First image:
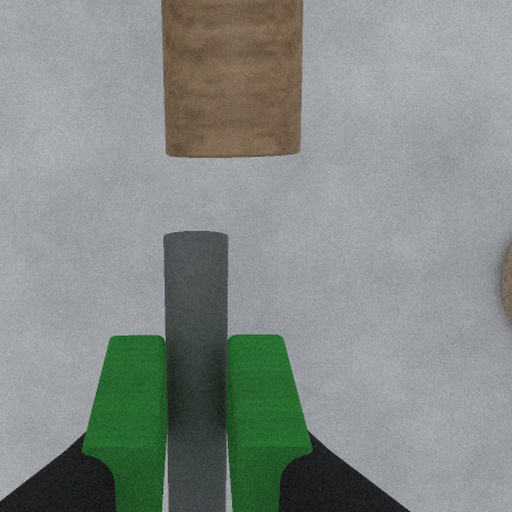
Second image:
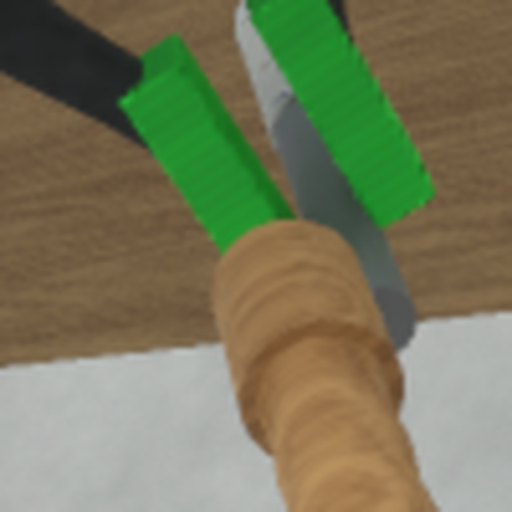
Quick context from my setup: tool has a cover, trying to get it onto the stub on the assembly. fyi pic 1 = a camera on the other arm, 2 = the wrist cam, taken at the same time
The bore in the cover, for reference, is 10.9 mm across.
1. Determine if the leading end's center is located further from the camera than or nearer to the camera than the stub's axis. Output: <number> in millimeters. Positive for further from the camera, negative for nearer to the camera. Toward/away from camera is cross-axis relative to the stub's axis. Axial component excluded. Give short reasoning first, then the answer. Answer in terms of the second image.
The second image: leading end at (287, 290), stub at (377, 324)
The first image: leading end at (232, 154), stub at (195, 236)
Let g be the gap along the axis, d the offset away from the second image's camera, and s the offset to the right in the second image
s ≈ -8.8 mm
In the second image it looks -7.1 mm out along the axis: 0.5 g + 0.87 d + 0.04 s = -7.1
In the first image it looks 10.4 mm out along the axis: 0.98 g + 0.17 d + 0.04 s = 10.4
Solving: g = 13.7 mm, d = -15.6 mm
Answer: -15.6
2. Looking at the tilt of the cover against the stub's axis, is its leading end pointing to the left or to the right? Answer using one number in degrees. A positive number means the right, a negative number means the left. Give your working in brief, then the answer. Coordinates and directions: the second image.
Leading end at (287, 290)
30 mm back along its center line: (334, 433)
If it were straight, that would be at (327, 431)
The difference has a component of 5.8 px to the right
At about 10.22 px/mm, that's 5.8 / 10.22 = 0.6 mm
Its tail end leans asin(0.6 / 30) = 1° that way, so its leading end points to the left
Answer: -1
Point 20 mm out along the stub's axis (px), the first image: (195, 101)
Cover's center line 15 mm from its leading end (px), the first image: (232, 27)
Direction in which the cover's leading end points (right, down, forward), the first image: [0.02, 0.96, 0.28]
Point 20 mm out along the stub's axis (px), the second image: (408, 407)
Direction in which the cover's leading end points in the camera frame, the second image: [-0.19, -0.64, 0.74]
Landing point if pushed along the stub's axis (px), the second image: (272, 237)
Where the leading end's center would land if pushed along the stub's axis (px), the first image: (231, 259)
